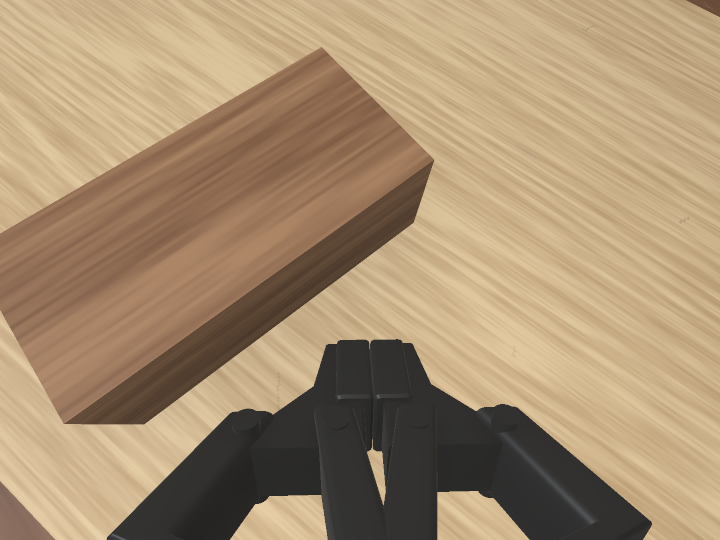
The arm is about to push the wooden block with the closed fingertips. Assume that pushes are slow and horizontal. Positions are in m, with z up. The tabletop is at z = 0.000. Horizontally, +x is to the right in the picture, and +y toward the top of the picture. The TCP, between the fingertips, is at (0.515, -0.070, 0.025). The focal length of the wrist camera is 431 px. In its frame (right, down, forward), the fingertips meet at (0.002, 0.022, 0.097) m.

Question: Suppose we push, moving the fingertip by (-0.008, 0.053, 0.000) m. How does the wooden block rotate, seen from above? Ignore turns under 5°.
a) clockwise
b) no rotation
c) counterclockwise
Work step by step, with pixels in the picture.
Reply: The push goes from (368, 366) to (337, 163).
In the picture, it goes mostly up.
The center of mass is at (233, 234). Projected to the push's height, it's at (225, 221).
The push's line passes right of the center of mass.
Pushing up, right of the center of mass, turns it counterclockwise.
Answer: c

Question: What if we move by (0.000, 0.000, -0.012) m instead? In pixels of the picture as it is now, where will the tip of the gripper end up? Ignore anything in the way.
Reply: (366, 372)

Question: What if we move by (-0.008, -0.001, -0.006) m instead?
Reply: (335, 373)
